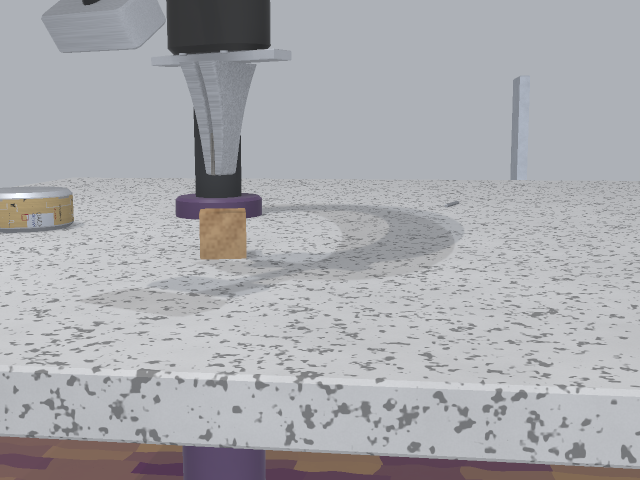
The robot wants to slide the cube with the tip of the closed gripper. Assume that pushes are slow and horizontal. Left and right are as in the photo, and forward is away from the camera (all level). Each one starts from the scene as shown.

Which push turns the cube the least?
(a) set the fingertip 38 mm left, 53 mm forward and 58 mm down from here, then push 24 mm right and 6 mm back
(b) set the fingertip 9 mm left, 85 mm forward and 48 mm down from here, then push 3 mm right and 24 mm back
(b)
